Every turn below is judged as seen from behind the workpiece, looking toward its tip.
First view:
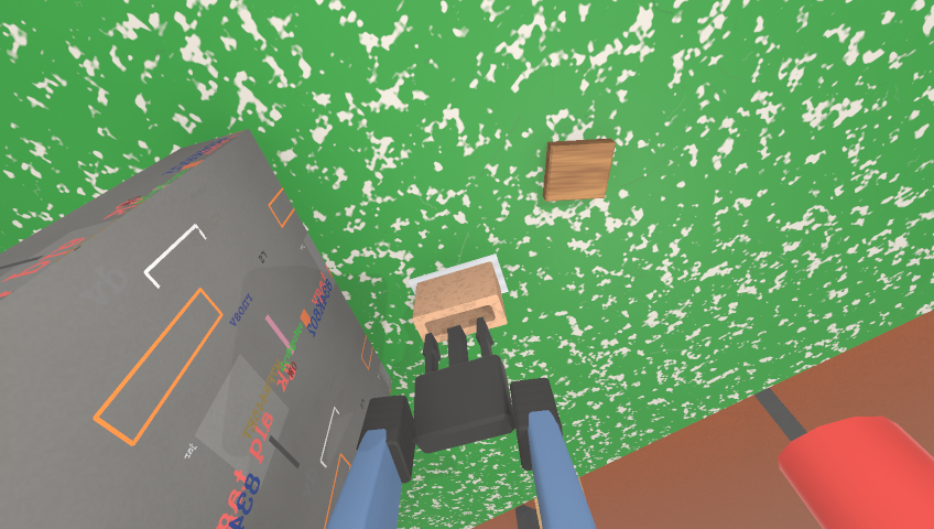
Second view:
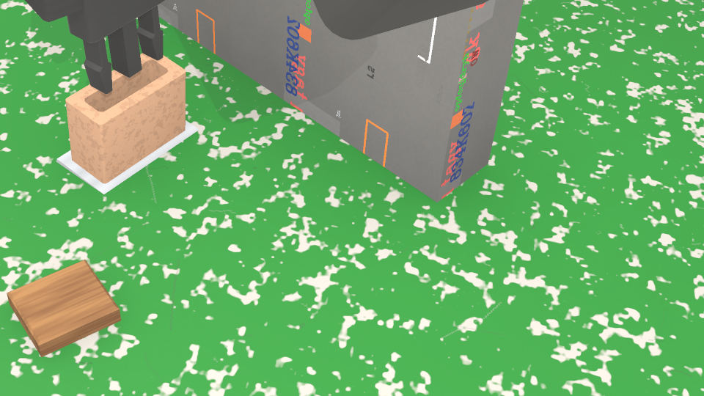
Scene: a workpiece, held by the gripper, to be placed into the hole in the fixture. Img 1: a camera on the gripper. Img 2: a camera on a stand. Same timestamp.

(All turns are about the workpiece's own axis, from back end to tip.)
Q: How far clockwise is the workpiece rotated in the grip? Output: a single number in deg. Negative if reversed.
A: -11
